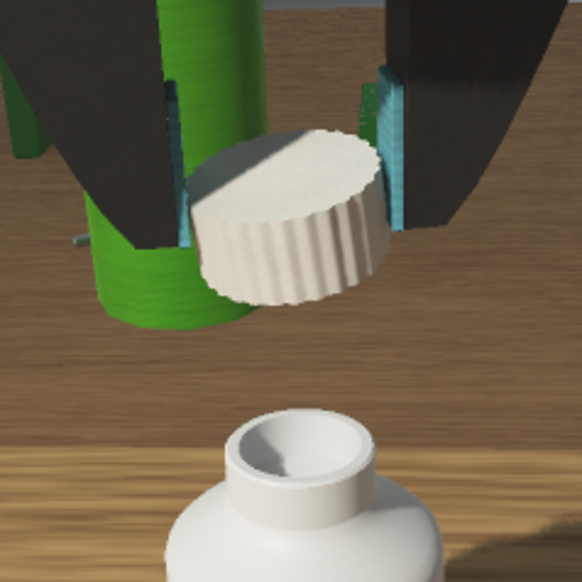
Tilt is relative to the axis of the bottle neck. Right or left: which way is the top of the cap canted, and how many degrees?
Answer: Left, 7 degrees

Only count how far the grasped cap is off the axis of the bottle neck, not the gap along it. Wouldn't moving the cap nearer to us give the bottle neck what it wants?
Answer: Yes

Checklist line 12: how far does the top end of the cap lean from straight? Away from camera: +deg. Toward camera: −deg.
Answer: -8°
